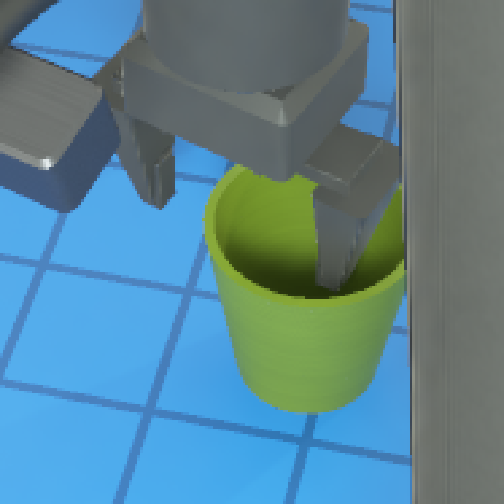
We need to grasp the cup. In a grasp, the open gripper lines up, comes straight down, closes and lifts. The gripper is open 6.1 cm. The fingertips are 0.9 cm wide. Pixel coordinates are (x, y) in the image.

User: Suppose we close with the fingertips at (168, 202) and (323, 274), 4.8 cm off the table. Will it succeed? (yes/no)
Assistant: yes
